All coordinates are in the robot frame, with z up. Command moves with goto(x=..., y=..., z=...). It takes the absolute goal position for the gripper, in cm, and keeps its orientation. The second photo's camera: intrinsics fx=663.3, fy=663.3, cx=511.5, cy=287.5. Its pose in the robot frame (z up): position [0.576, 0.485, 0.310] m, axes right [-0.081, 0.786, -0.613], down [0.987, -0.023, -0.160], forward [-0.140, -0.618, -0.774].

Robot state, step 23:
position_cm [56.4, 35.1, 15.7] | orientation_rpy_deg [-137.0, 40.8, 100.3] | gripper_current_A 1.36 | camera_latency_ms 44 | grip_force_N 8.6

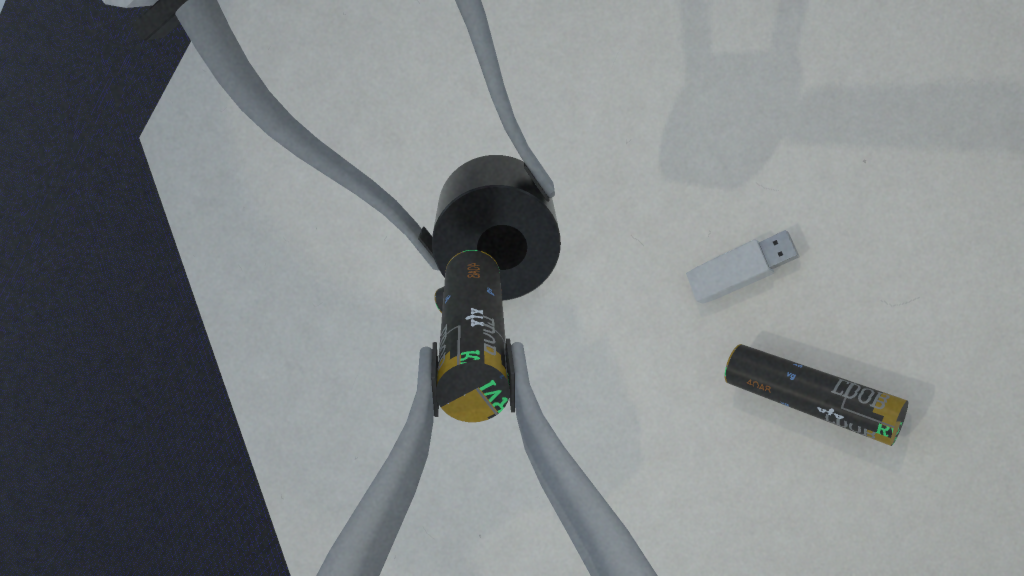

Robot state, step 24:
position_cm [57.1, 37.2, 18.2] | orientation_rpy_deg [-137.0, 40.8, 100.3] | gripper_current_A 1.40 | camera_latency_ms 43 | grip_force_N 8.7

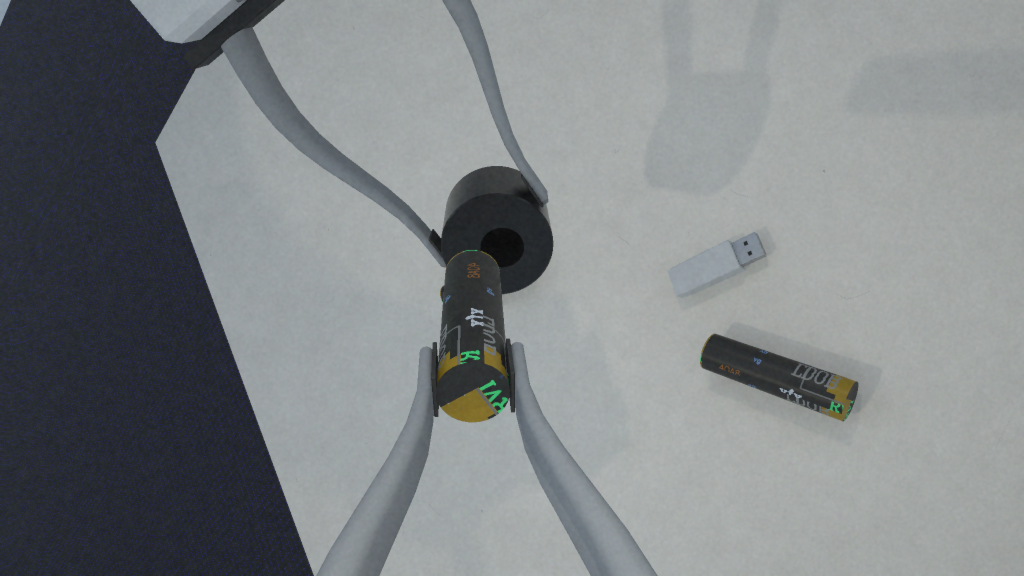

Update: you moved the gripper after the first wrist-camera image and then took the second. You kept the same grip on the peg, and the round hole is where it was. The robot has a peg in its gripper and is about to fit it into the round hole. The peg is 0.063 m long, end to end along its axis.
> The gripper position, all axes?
[57.1, 37.2, 18.2]

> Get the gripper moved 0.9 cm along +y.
goto(x=57.1, y=38.1, z=18.2)

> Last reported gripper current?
1.40 A
